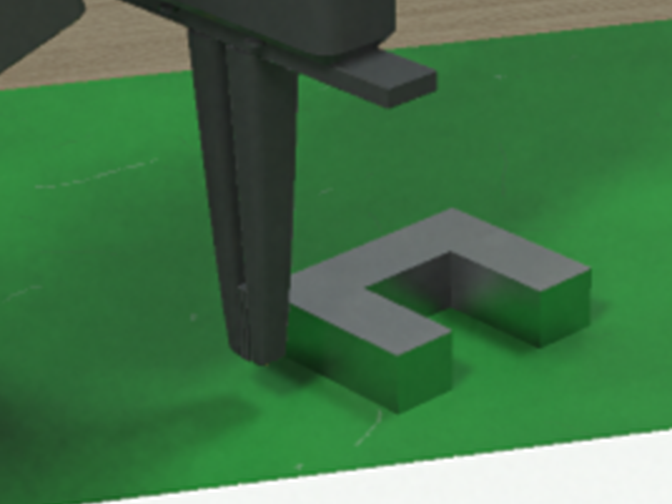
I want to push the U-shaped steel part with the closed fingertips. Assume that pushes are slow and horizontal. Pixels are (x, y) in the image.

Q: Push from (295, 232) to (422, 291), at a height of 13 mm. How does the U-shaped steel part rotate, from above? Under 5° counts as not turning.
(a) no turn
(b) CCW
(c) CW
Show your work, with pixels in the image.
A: In the image, it goes mostly right.
The center of mass is at (416, 302). Projected to the push's height, it's at (416, 288).
The push's line passes through the center of mass.
Pushing right, through the center of mass, slides it with almost no turn.
Answer: a
